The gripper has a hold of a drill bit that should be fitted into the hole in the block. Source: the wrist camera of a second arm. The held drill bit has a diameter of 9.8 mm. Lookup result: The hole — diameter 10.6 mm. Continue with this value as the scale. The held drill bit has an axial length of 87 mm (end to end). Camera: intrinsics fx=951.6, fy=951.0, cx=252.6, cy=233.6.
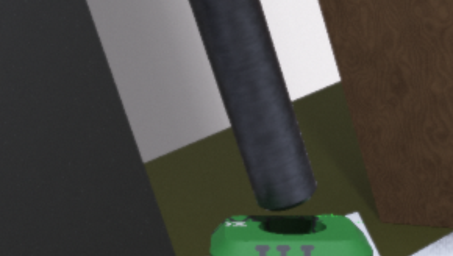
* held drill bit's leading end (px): x=288, y=199
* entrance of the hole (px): x=292, y=226
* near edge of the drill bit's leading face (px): x=289, y=209
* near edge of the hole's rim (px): x=292, y=234
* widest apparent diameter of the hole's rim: 68 px
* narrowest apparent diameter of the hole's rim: 16 px
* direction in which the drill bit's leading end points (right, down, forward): [0.30, 0.87, 0.40]
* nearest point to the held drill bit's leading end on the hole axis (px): x=292, y=203
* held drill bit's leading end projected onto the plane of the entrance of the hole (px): x=288, y=222
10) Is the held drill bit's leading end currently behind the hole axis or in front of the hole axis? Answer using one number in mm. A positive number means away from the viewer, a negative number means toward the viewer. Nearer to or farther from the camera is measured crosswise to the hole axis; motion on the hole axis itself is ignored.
3
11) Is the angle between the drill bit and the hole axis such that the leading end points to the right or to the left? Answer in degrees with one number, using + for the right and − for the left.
17
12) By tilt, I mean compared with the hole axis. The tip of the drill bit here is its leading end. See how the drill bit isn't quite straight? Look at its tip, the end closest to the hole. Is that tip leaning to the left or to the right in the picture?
Right
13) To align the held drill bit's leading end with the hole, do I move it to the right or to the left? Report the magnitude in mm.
right, 1 mm
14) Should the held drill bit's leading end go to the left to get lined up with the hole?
no
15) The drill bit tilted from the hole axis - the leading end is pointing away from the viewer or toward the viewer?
away
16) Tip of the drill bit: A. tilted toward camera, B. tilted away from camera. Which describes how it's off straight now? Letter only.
B
